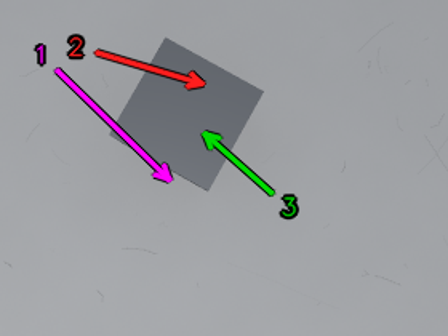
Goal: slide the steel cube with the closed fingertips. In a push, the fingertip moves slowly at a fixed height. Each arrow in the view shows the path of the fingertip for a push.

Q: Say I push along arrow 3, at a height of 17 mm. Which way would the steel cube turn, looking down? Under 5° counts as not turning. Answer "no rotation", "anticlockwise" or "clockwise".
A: no rotation
